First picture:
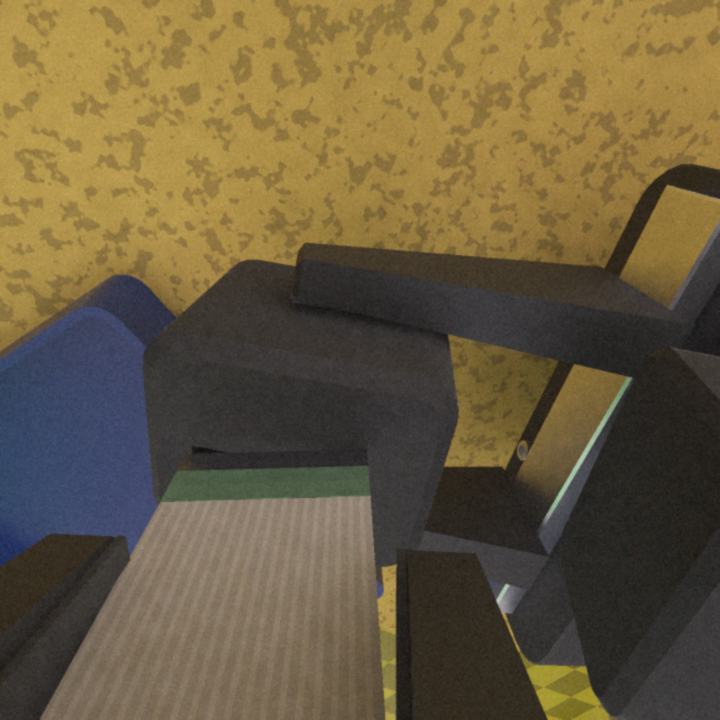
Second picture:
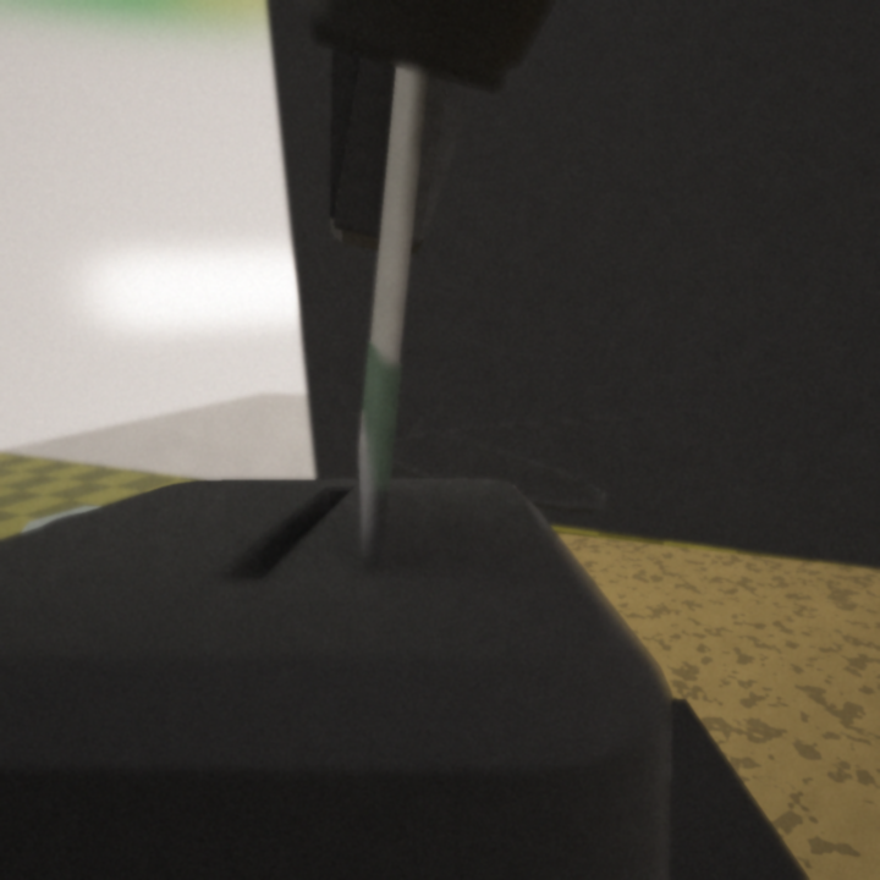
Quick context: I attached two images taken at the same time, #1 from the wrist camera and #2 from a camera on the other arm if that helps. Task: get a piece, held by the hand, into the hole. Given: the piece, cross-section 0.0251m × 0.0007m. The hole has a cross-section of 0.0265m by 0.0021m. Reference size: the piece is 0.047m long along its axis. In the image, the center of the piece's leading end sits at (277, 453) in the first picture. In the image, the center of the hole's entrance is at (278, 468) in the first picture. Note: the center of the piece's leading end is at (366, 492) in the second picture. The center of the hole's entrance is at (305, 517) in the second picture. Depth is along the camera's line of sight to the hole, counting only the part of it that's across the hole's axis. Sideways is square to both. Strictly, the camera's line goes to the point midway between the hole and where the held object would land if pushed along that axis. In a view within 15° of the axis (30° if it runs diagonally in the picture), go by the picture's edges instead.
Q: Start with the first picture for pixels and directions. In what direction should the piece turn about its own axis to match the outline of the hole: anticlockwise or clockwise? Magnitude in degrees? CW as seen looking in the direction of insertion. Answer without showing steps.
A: clockwise, 10 degrees
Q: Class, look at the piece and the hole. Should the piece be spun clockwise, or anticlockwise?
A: clockwise
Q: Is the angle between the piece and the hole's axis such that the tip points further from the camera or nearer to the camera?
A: further
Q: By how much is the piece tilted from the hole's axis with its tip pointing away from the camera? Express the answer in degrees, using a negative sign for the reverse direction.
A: 8
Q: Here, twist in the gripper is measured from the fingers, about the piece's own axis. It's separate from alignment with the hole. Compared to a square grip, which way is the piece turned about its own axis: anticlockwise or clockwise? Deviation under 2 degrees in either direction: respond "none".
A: none
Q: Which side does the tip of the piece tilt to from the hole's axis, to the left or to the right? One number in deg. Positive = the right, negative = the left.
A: -5
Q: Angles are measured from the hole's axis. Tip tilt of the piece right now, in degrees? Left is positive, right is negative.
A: +5°
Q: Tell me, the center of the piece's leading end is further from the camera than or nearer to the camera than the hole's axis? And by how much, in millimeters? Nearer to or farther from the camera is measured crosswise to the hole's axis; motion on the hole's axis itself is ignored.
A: nearer, 4.2 mm
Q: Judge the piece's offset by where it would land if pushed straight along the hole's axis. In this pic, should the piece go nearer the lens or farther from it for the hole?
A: Farther
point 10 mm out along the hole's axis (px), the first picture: (259, 520)
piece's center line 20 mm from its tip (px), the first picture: (249, 565)
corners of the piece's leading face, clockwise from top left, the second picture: (358, 452), (366, 453), (379, 565), (364, 564)
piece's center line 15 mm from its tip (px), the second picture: (387, 272)
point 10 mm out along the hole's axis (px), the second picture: (301, 375)
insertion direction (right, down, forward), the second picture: [0.01, 1.00, 0.08]
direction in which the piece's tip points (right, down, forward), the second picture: [-0.12, 0.98, 0.18]
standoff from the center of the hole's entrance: 1.8 mm
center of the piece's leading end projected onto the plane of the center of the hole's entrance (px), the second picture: (366, 517)
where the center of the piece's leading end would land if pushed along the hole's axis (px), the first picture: (280, 445)
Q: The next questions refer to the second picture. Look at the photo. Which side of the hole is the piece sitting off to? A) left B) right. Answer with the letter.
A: B
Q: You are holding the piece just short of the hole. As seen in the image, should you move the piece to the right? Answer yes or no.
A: No
